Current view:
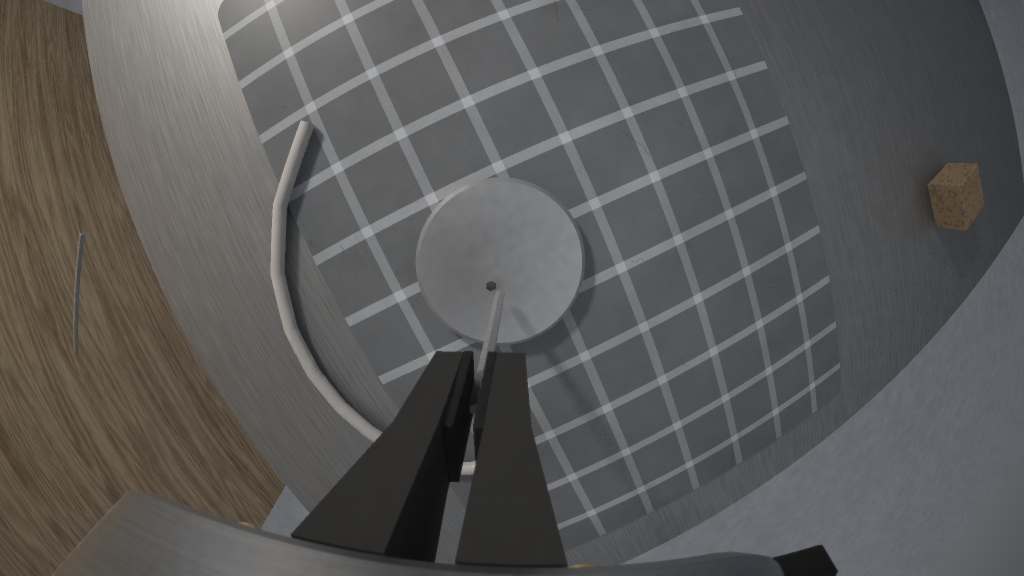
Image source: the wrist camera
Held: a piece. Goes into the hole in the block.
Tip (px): (500, 293)
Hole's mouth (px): (491, 286)
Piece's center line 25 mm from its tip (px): (495, 315)
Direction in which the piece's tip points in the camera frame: [0.04, -0.30, 0.95]
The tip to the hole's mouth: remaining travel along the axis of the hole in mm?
Hard to tell from nearly end-on: probably 2 to 21 mm. A side view would help.
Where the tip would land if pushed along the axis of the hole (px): (499, 290)
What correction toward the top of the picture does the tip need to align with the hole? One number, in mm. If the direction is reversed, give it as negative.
+2
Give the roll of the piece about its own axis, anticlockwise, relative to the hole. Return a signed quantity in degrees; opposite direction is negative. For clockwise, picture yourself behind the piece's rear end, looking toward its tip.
+1
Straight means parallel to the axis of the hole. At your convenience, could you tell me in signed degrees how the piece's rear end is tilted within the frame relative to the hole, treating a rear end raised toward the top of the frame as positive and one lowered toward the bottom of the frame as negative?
-6°
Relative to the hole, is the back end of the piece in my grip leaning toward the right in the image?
No
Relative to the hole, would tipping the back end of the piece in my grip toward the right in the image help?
Yes
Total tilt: 9°
